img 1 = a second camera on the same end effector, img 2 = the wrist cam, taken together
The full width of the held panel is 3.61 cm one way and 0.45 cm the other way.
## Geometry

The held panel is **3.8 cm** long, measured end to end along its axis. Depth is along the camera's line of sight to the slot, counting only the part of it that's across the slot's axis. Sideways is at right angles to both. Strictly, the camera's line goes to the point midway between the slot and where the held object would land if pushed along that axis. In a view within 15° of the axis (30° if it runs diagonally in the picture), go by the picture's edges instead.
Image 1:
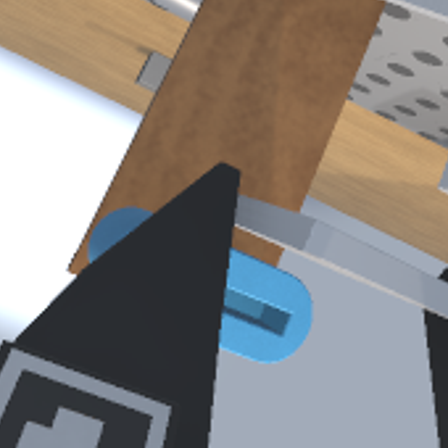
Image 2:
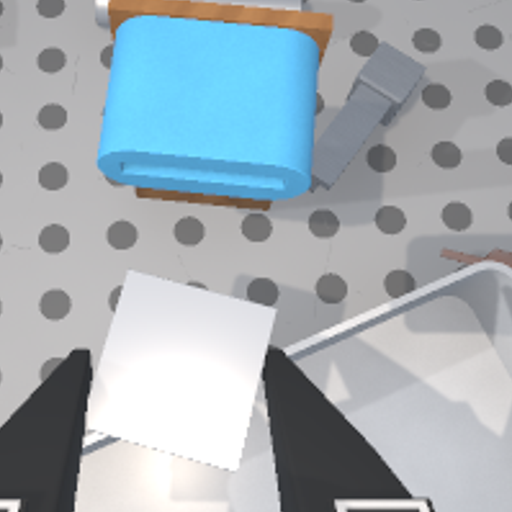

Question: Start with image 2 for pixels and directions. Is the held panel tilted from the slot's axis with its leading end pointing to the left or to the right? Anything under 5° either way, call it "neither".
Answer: Right
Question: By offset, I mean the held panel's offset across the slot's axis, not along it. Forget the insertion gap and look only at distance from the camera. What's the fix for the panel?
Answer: Move it toward the camera.
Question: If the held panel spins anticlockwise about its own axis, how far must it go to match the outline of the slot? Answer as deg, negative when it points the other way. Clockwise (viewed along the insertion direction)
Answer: 0
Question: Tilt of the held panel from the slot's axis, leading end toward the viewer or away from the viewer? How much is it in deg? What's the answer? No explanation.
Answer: 0°
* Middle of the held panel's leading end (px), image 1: [274, 229]
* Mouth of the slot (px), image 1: [215, 295]
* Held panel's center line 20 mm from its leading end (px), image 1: [333, 252]
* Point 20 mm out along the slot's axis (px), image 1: [246, 317]
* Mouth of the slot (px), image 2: [203, 176]
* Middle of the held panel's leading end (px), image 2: [201, 290]
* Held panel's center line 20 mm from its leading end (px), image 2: [179, 371]
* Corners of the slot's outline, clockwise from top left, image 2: [121, 163], [286, 179], [283, 188], [122, 172]
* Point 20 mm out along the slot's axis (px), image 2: [193, 261]
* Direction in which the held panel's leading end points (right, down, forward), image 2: [0.27, -0.93, 0.25]
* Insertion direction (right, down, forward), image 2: [0.11, -0.96, 0.25]
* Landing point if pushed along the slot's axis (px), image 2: [210, 205]
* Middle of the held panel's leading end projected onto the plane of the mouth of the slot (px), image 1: [237, 217]
